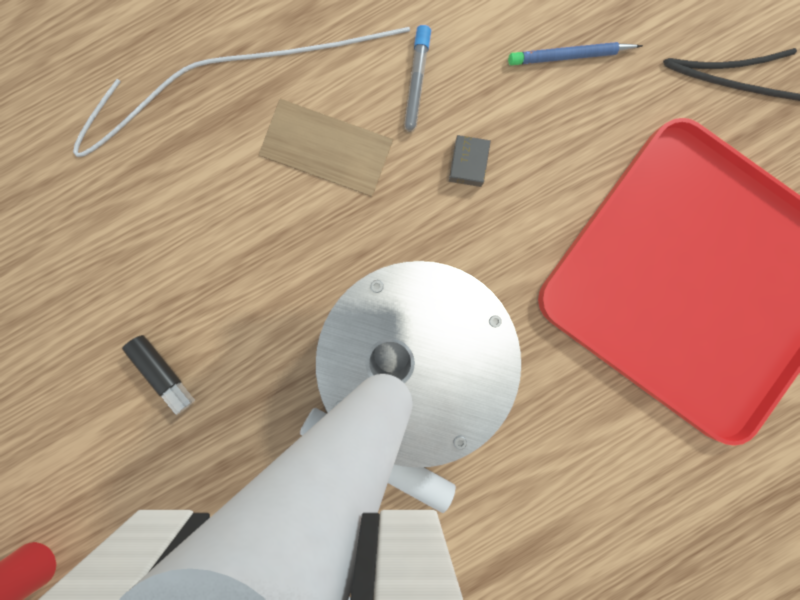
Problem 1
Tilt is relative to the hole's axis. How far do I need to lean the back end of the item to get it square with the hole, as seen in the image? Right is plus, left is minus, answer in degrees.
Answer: 6°

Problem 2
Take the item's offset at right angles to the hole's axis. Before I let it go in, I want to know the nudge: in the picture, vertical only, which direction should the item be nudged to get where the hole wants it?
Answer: Up

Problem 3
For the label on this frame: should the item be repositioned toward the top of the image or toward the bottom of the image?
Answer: Top

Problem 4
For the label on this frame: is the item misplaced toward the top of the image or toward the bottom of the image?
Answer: Bottom
